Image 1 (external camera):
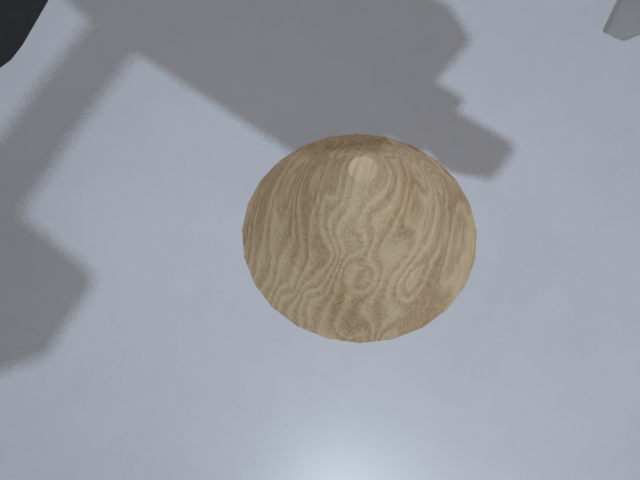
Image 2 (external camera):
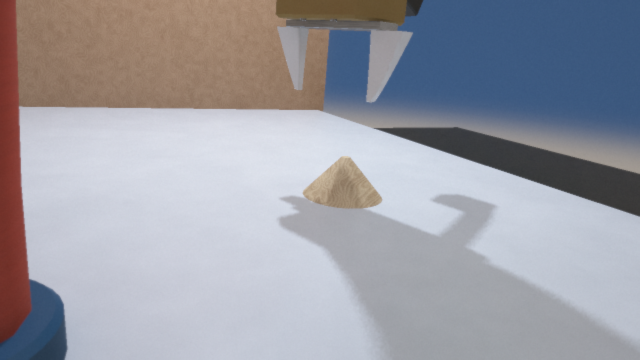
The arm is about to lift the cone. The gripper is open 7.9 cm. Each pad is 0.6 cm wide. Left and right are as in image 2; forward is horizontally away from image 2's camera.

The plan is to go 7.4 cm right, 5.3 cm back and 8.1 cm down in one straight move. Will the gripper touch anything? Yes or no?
No
